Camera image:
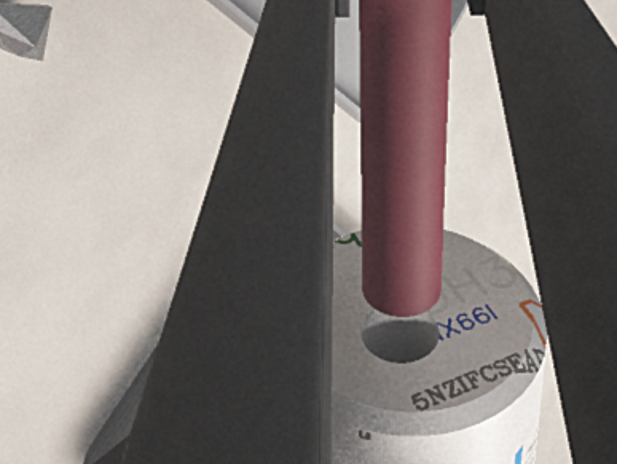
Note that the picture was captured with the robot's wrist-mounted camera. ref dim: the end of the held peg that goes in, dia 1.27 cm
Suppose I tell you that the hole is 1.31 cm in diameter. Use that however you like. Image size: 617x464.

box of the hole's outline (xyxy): [360, 302, 439, 363]
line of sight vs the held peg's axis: 46°
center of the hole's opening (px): (400, 332)
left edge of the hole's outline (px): (360, 330)
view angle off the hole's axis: 43°
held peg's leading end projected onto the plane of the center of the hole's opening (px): (400, 340)
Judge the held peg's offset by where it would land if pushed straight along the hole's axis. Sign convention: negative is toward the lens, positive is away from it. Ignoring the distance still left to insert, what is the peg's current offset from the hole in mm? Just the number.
-2
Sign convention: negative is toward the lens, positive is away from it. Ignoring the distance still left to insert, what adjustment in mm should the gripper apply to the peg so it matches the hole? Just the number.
2
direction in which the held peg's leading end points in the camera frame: [0.01, 0.89, 0.46]
